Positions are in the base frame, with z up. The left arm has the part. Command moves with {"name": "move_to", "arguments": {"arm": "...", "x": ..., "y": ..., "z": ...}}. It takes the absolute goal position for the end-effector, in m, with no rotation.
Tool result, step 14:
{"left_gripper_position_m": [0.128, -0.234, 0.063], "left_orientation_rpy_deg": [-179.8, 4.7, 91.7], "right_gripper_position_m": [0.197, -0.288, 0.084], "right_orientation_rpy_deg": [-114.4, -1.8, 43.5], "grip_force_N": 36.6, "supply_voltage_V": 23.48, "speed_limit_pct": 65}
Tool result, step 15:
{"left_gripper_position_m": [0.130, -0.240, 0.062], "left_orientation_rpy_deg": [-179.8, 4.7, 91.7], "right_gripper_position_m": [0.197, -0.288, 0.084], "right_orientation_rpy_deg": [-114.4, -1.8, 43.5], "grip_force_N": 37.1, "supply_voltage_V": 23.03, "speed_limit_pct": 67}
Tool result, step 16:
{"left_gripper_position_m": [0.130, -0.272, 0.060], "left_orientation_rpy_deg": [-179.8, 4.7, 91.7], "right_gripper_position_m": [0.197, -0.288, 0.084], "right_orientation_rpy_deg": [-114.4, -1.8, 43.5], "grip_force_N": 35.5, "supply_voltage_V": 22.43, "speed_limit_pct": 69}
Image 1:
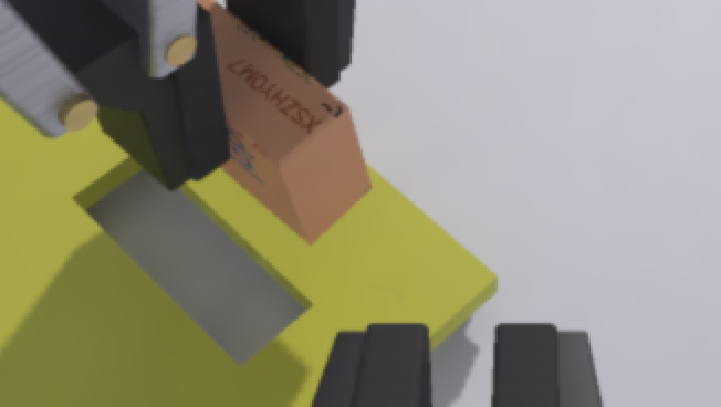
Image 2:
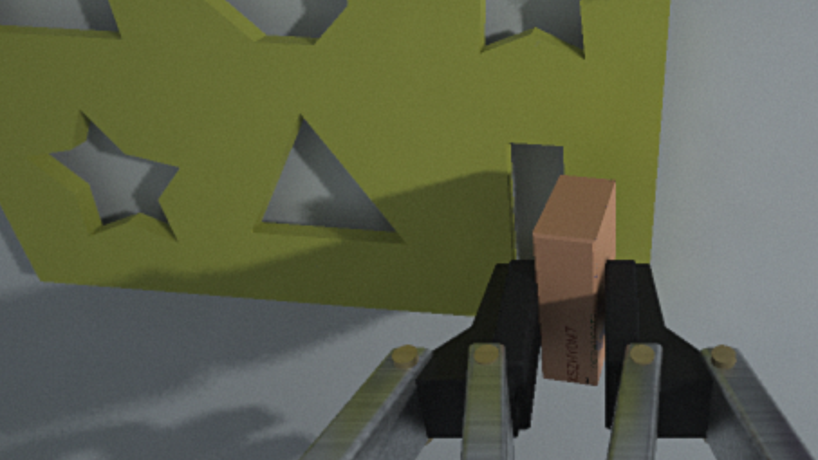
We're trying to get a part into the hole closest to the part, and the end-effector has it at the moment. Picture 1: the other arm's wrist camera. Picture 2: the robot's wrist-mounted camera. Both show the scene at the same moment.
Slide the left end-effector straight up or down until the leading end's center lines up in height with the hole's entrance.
{"name": "move_to", "arguments": {"arm": "left", "x": 0.130, "y": -0.272, "z": 0.046}}
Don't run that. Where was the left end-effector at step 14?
[0.128, -0.234, 0.063]
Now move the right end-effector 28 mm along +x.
{"name": "move_to", "arguments": {"arm": "right", "x": 0.225, "y": -0.288, "z": 0.084}}
